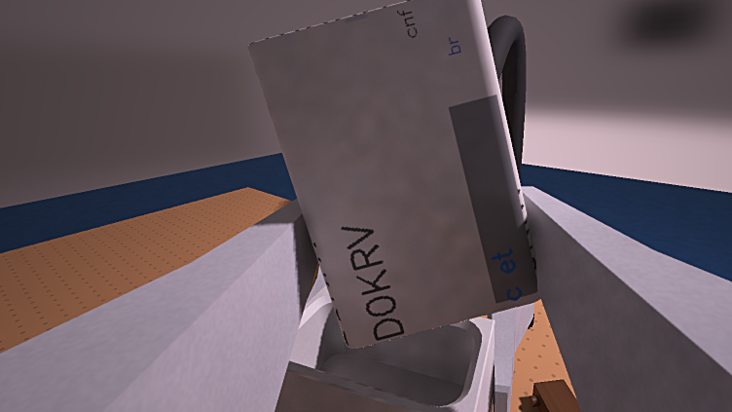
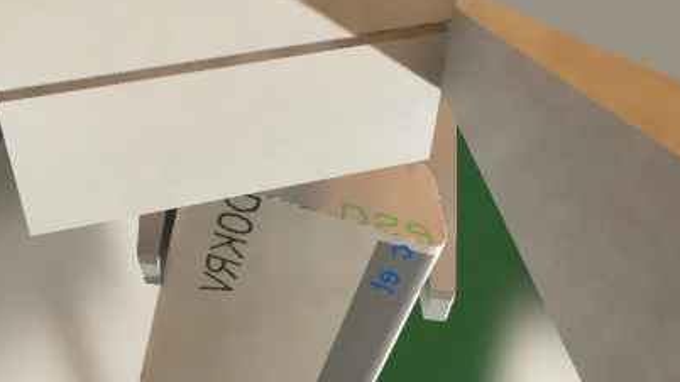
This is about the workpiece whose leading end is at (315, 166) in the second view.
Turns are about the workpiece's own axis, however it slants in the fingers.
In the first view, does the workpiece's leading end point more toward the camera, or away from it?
away
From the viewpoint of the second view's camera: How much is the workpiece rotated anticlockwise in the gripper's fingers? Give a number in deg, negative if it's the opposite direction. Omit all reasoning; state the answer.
-2
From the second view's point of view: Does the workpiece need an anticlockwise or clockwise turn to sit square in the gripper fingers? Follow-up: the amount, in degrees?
2 degrees anticlockwise
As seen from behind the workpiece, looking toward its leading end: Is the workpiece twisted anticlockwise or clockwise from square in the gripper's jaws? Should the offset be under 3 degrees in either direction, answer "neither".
neither
